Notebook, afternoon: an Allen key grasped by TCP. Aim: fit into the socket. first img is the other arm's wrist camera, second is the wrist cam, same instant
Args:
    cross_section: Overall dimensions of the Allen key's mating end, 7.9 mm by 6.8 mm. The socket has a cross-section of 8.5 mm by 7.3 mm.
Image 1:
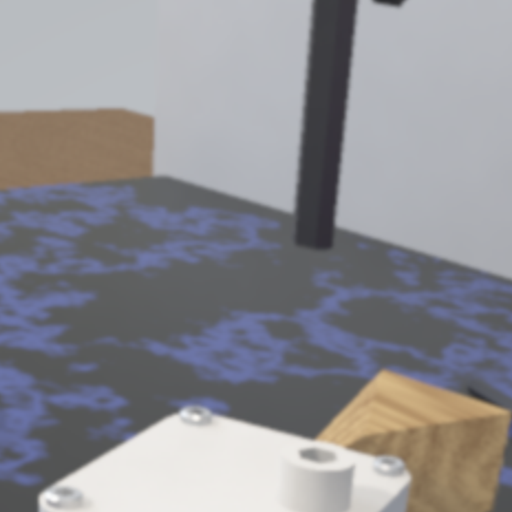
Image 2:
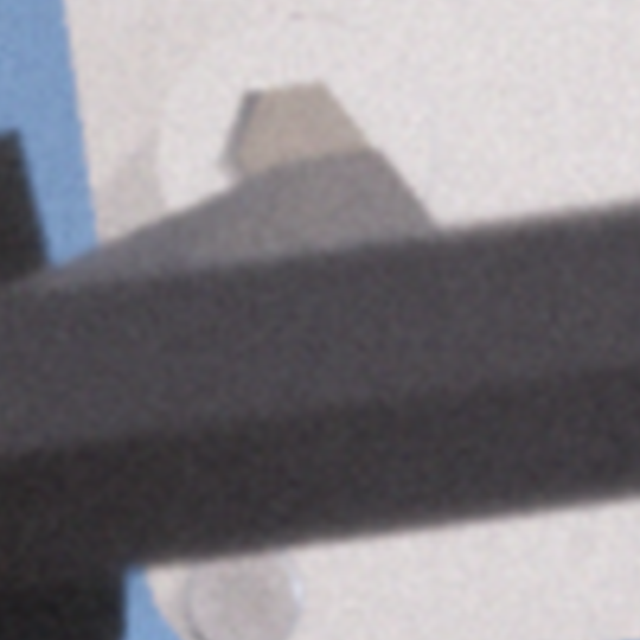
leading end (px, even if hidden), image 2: (346, 233)
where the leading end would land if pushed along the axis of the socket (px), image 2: (414, 181)
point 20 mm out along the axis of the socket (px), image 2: (244, 176)
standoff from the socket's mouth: 37 mm
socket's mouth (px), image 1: (318, 455)
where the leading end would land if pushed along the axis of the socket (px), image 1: (292, 443)
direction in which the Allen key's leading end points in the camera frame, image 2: [0.00, 0.02, 1.00]
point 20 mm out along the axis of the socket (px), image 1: (329, 350)
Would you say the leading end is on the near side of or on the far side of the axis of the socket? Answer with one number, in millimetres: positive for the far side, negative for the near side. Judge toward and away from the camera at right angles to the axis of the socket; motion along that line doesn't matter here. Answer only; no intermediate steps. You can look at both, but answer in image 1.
+4
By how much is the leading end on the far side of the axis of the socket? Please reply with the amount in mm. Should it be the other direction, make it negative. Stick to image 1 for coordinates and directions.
+4
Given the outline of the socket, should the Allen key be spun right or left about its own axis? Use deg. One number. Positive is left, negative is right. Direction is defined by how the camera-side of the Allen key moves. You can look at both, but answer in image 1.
0
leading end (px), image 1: (311, 245)
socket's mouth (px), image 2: (293, 154)
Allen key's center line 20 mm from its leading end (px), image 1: (323, 121)
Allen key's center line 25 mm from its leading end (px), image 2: (274, 287)
